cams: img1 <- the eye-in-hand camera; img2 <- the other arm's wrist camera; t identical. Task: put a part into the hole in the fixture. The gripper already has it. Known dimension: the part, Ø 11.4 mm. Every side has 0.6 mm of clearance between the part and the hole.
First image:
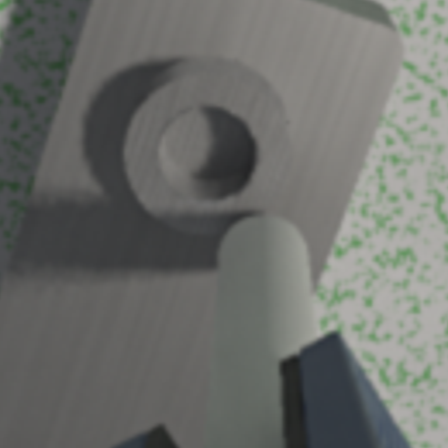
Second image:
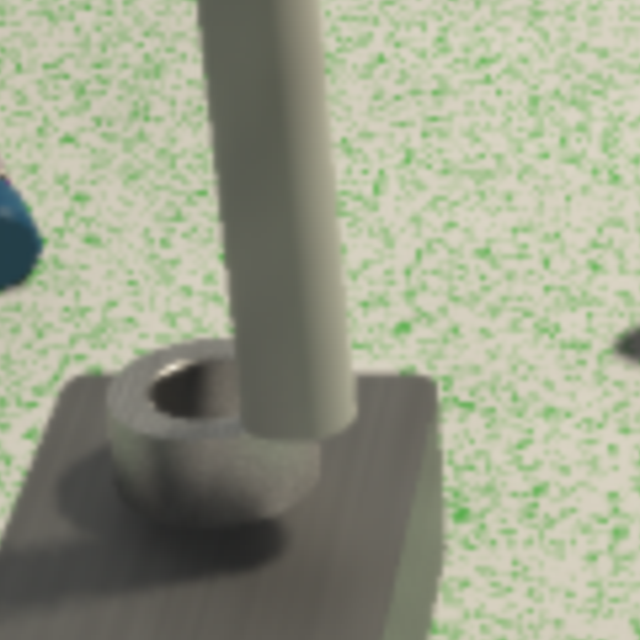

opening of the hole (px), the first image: (207, 155)
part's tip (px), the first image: (263, 257)
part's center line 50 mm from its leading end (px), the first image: (266, 402)
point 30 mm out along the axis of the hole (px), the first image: (201, 231)
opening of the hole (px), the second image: (209, 387)
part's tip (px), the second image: (299, 416)
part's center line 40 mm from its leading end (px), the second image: (261, 33)
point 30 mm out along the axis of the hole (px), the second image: (182, 120)
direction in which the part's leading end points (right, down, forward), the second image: [0.11, 0.85, 0.52]
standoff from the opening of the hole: 2.4 mm
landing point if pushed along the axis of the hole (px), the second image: (300, 437)
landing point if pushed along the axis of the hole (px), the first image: (263, 251)
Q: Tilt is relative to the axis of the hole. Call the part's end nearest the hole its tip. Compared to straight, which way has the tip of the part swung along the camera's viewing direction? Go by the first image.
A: Away from the camera
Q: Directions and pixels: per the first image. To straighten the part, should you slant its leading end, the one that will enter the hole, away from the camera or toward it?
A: toward
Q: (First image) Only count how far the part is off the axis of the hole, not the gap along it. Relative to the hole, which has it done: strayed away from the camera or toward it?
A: away
